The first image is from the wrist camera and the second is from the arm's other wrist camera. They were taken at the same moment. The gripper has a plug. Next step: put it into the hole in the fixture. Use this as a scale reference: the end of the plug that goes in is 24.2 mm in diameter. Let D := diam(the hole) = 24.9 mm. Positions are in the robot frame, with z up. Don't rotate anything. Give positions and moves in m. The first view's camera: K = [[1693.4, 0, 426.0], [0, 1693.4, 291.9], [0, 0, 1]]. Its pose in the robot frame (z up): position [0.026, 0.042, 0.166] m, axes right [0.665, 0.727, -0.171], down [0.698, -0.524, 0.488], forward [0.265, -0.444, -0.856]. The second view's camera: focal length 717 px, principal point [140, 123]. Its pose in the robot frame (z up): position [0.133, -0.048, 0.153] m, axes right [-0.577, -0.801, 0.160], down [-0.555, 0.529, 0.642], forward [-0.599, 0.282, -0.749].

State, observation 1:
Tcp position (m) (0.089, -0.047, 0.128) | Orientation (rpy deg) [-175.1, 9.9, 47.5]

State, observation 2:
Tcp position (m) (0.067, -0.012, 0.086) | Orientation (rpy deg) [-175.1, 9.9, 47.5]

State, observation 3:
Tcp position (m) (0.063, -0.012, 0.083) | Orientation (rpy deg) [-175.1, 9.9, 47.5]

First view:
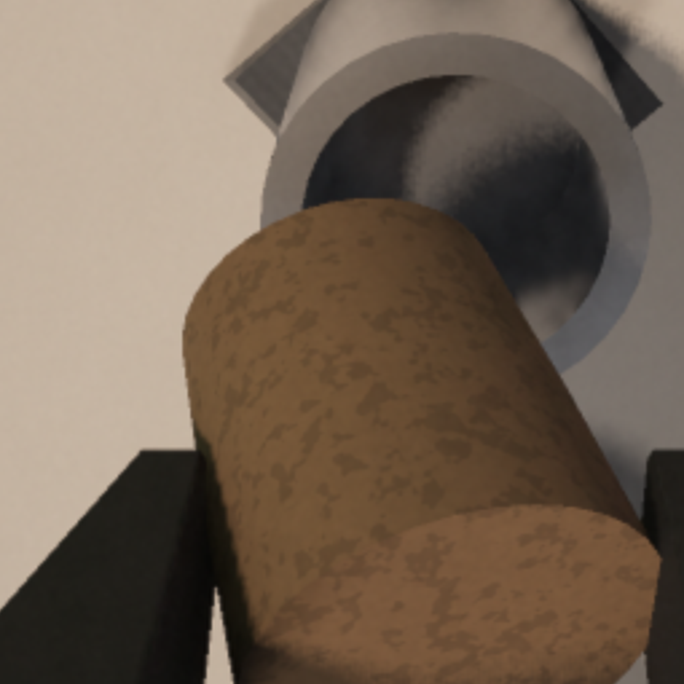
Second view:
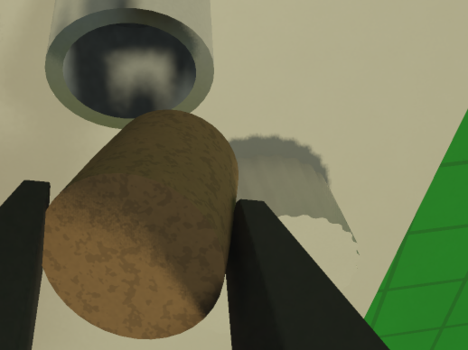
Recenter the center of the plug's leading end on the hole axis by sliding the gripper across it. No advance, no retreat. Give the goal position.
(0.069, -0.006, 0.082)

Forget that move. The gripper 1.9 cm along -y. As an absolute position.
(0.063, -0.031, 0.083)

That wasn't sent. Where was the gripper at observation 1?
(0.089, -0.047, 0.128)
